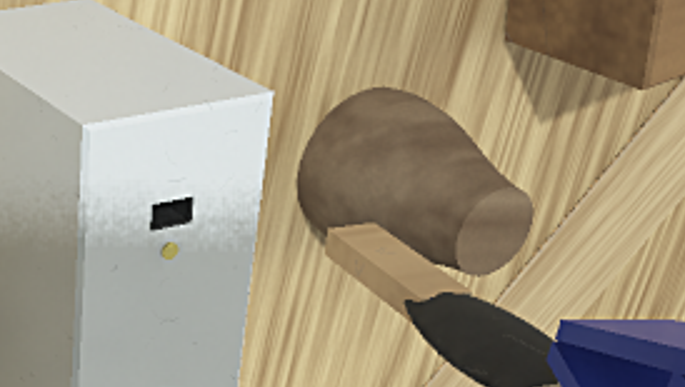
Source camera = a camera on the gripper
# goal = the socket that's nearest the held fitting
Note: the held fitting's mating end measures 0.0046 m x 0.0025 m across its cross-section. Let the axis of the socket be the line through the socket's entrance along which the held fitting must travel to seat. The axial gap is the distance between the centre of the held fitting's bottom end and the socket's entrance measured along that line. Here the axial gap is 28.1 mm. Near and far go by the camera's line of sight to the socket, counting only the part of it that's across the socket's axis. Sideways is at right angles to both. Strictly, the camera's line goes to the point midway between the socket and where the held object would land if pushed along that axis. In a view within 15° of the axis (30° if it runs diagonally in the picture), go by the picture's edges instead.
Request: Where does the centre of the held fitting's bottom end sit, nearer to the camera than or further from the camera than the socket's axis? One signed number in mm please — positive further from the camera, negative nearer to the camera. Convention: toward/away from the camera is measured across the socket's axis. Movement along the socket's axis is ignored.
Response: -5.4
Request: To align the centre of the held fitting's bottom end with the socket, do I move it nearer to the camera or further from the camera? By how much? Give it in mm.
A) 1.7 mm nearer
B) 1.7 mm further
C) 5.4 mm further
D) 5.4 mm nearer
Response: C
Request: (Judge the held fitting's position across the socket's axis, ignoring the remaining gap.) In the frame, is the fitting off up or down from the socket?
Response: up
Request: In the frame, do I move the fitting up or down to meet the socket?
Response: down
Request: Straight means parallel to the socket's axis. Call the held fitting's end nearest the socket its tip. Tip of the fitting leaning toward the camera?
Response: No
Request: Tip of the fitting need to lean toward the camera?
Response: Yes
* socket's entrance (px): (171, 213)
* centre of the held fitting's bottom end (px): (348, 237)
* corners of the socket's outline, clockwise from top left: (153, 206), (191, 198), (189, 221), (151, 229)
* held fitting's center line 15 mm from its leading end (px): (446, 310)
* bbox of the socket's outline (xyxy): [151, 198, 191, 229]
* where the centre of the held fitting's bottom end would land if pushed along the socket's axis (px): (178, 135)
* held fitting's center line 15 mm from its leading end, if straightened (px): (468, 310)
